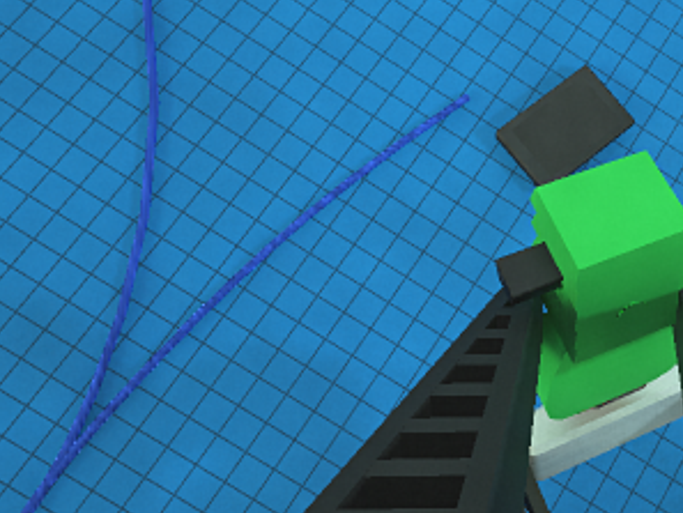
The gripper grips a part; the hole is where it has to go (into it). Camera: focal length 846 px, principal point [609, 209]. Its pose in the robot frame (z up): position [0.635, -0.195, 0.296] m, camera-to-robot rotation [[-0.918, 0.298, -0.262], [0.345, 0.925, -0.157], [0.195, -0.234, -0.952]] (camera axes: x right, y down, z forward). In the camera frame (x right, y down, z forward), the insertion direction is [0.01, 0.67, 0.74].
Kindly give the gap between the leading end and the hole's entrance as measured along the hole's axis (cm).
0.1 cm
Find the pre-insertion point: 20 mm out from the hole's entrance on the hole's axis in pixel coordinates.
[617, 349]
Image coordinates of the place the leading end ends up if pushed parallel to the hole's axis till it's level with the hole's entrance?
[598, 402]
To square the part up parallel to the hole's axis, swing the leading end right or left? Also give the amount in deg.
Right, 3°
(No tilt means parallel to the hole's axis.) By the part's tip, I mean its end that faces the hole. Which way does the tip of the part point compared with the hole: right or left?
Left
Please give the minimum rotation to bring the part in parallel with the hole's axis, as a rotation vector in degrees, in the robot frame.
[7, 0, 0]
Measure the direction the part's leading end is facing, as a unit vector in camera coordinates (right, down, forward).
[-0.04, 0.59, 0.81]
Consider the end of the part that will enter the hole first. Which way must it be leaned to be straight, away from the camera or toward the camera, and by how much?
Toward the camera, 6°
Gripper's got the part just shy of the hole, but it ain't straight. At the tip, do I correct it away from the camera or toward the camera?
Toward
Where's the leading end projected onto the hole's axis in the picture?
[617, 391]
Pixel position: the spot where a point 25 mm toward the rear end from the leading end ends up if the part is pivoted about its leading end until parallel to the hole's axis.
[596, 345]
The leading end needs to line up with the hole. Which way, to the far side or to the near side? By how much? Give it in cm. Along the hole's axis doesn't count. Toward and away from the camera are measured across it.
Far side, 0.3 cm
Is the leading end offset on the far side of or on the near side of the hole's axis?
Near side
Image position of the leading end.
[598, 400]
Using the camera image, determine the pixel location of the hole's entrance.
[617, 392]
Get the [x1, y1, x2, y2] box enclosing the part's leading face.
[571, 386, 624, 415]
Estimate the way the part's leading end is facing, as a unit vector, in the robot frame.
[0.01, 0.40, -0.91]
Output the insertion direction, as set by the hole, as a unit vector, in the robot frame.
[0.00, 0.51, -0.86]
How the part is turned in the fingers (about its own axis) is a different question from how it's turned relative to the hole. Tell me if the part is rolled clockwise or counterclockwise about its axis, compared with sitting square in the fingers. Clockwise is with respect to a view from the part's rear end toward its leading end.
Counterclockwise
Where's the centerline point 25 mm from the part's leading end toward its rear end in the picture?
[601, 355]
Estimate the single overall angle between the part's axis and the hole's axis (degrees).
7°
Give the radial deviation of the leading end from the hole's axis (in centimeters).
0.6 cm
